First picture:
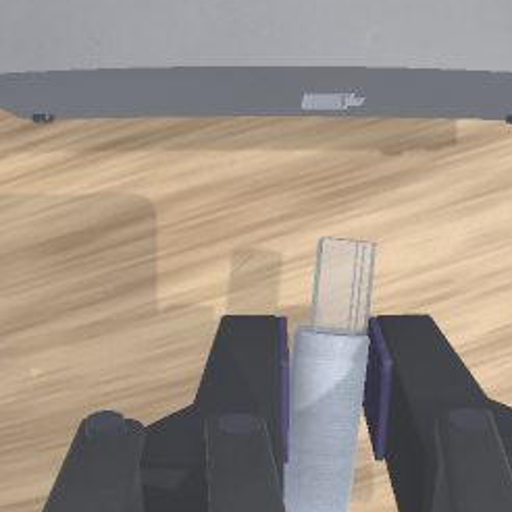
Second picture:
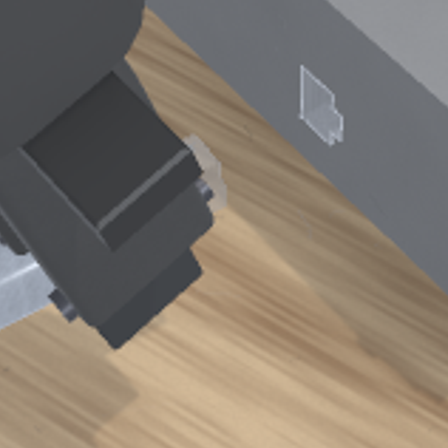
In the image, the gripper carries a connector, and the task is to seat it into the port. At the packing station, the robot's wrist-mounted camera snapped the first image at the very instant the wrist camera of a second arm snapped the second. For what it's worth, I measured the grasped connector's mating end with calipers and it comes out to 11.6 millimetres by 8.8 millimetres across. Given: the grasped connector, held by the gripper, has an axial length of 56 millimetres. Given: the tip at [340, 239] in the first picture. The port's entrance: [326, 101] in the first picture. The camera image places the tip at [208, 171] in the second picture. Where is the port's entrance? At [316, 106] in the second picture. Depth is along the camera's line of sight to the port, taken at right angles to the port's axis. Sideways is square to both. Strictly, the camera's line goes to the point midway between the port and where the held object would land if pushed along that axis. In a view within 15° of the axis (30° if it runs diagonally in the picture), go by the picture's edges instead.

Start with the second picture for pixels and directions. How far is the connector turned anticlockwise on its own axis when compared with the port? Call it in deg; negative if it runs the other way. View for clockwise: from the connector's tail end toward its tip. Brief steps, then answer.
Across its tip, its midline runs from [193, 152] to [223, 190]
Matched to the port, that would run from [193, 152] to [223, 190]
So it's rolled about 0°
Answer: 0

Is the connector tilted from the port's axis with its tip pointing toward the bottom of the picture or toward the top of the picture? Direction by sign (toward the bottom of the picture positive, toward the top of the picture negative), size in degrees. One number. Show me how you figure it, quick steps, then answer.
Tip at [208, 171]
30 mm back along its center line: [36, 257]
If it were straight, that would be at [47, 274]
The difference has a component of 19.5 px toward the top of the picture
At about 6.84 px/mm, that's 19.5 / 6.84 = 2.9 mm
Its tail end leans asin(2.9 / 30) = 6° that way, so its tip points toward the bottom of the picture
Answer: 6

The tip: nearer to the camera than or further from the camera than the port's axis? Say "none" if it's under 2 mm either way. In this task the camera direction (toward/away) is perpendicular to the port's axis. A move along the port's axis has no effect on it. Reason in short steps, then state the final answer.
The second picture: tip at [208, 171], port at [316, 106]
The first picture: tip at [340, 239], port at [326, 101]
Let g be the gap along the axis, d the offset away from the second picture's camera, and s the offset downward in the second picture
s ≈ -0.5 mm
In the second picture it looks 19.4 mm out along the axis: 0.91 g + 0.42 d = 19.4
In the first picture it looks 2.3 mm across the axis (right is positive): -0.59 d + 0.8 s = 2.3
Solving: g = 23.4 mm, d = -4.6 mm
Answer: nearer
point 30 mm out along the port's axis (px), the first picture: [326, 277]
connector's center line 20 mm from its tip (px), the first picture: [328, 360]
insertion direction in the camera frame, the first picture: [0.00, -1.00, 0.00]
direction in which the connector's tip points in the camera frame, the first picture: [0.10, -0.99, 0.02]
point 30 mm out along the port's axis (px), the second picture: [167, 201]
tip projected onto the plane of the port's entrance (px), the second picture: [325, 96]
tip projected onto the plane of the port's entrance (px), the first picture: [340, 97]
